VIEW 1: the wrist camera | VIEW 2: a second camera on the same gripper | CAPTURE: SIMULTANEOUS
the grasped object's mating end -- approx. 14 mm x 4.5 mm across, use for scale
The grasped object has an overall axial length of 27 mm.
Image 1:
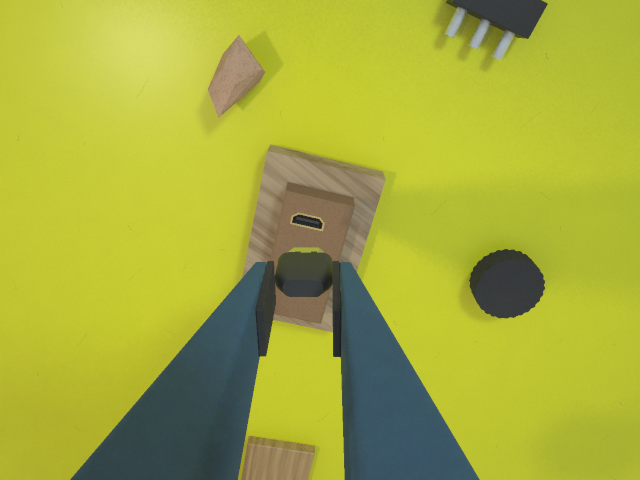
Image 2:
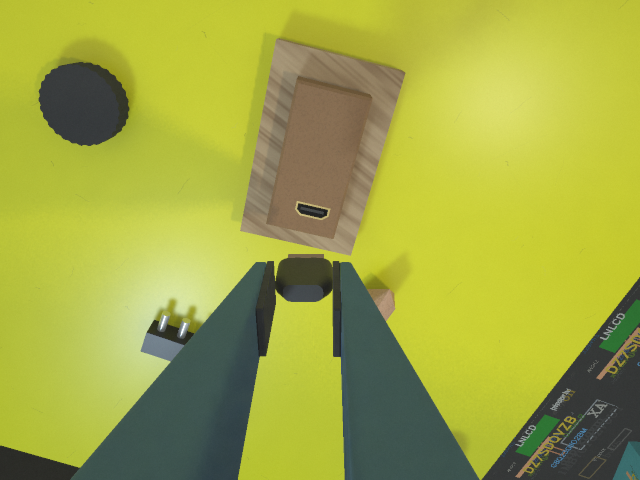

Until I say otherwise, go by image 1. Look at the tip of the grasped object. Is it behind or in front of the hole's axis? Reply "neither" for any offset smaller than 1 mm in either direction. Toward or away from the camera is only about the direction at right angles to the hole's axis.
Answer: in front

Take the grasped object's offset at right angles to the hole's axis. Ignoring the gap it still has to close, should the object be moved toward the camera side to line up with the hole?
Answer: No

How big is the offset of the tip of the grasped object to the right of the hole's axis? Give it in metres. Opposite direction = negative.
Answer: 0.0007

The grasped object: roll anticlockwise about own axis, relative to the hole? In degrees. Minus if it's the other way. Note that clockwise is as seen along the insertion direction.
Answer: 14

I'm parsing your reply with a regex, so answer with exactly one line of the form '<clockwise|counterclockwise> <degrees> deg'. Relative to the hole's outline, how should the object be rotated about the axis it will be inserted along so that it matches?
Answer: clockwise 14 deg
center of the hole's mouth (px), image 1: x=307, y=221
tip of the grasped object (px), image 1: x=306, y=252
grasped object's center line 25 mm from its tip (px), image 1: x=303, y=285
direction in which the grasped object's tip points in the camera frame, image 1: [0.02, -0.43, 0.90]
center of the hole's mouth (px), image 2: x=312, y=211
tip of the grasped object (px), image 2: x=306, y=258
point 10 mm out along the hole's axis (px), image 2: x=311, y=219
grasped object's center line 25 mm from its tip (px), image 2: x=303, y=290
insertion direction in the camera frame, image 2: [0.02, -0.41, 0.91]
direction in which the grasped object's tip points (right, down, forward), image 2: [0.01, -0.40, 0.92]
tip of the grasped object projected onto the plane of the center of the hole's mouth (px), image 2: x=309, y=219
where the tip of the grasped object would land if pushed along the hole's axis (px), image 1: x=310, y=213

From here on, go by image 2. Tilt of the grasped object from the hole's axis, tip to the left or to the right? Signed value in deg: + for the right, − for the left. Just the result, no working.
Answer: 0
